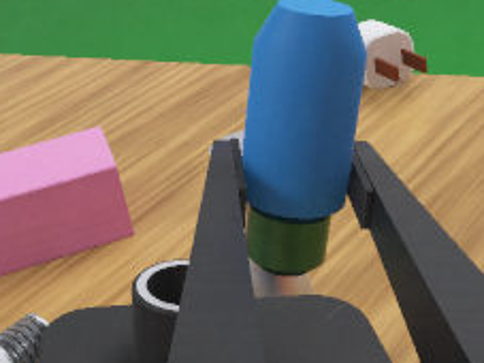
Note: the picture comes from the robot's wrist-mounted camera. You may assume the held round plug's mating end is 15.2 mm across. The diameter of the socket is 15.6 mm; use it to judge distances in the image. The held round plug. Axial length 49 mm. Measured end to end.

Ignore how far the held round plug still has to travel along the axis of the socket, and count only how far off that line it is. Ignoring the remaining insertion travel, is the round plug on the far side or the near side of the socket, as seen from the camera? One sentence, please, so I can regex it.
It is on the near side.
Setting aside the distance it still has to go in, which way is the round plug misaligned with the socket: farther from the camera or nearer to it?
Nearer
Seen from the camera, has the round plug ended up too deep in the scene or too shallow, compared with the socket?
Too shallow
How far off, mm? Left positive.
-18.2 mm
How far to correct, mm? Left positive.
18.2 mm
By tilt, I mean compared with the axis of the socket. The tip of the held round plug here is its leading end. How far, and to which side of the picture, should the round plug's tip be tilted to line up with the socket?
4° to the right
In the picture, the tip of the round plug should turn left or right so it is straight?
right
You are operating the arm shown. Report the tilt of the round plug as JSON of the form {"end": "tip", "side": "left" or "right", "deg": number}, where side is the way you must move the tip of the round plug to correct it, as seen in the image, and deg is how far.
{"end": "tip", "side": "right", "deg": 4}
